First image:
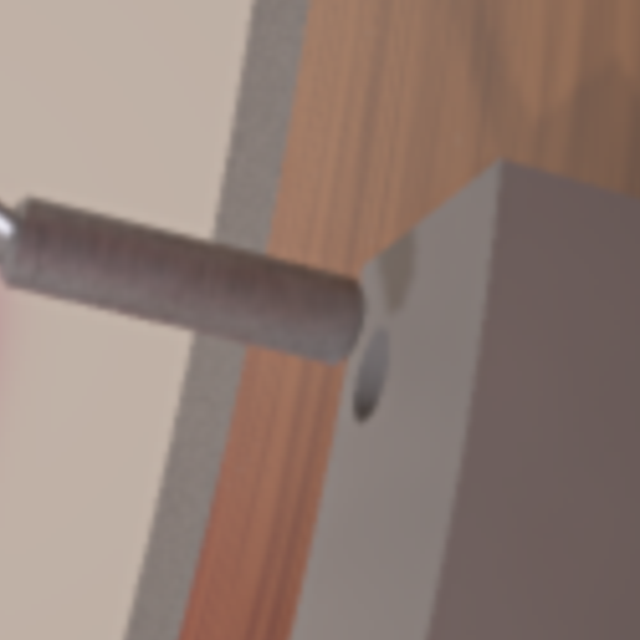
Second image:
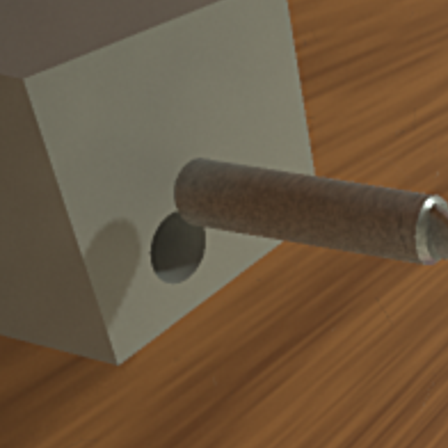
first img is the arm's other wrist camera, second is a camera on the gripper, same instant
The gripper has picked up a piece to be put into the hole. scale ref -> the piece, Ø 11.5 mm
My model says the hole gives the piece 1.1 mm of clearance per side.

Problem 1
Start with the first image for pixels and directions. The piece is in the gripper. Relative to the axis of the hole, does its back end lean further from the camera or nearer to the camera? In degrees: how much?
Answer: Nearer, 4°
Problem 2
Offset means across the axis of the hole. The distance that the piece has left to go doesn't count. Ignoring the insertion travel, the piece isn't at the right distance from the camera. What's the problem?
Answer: It's too close to the camera.
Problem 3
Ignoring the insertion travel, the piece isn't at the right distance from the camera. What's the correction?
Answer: Move it farther from the camera.
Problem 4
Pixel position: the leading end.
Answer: (350, 323)
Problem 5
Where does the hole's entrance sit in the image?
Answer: (371, 375)
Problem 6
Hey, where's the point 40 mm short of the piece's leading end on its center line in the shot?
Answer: (46, 248)
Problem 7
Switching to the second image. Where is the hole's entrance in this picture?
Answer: (179, 247)
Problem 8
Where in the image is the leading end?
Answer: (193, 191)
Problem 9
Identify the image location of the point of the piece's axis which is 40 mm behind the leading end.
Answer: (411, 227)
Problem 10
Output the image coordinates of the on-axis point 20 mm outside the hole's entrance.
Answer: (279, 271)
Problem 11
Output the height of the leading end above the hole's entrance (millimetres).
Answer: 8.4 mm
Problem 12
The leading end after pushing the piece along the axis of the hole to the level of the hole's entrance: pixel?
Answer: (149, 180)
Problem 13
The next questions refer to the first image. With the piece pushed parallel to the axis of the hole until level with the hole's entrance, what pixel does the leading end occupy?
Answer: (411, 338)
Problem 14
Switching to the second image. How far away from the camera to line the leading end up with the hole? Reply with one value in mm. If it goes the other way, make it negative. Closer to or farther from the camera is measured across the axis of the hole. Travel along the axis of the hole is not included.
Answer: 10.7
